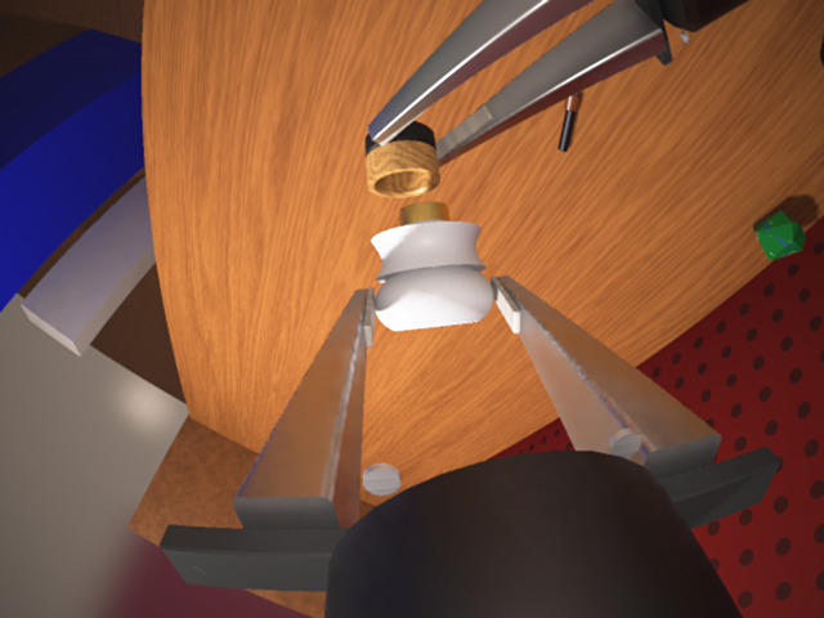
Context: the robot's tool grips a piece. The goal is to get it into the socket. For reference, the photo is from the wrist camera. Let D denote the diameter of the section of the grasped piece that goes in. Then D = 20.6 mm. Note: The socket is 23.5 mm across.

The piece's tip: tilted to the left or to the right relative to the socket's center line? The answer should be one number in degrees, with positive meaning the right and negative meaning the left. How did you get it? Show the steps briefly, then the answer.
Tip at [423, 208]
30 mm back along its center line: [431, 280]
If it were straight, that would be at [431, 279]
The difference has a component of 0.8 px to the right
At about 2.51 px/mm, that's 0.8 / 2.51 = 0.3 mm
Its back end leans asin(0.3 / 30) = 1° that way, so its tip points to the left
=> -1
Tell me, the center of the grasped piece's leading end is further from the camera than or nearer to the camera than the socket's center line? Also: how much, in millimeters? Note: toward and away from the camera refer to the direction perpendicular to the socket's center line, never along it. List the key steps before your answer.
Tip at [423, 208], socket at [404, 184]
Gap along the axis ≈ 12.1 mm
Pushed straight in, it lands at [420, 182]
Its miss has a component of 0.3 px nearer to the camera
Scale that way ≈ 0.95 px/mm
Offset = 0.3 / 0.95 = 0.3 mm
=> nearer, 0.3 mm
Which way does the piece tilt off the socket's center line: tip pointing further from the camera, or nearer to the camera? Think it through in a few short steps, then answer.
If it were straight, the piece would be seen about 70° from end-on
It's seen about 74° from end-on
Its back end leans 74 - 70 = 4° further from the camera, so its tip points nearer to the camera
=> nearer
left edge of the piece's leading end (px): [399, 211]
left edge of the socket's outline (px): [376, 187]
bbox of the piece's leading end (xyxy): [399, 201, 447, 215]
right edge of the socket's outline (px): [432, 181]
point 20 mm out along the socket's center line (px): [408, 228]
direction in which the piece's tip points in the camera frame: [-0.11, -0.99, 0.05]
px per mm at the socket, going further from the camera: 0.9
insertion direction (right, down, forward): [-0.10, -0.99, 0.13]
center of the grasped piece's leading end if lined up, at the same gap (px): [406, 210]
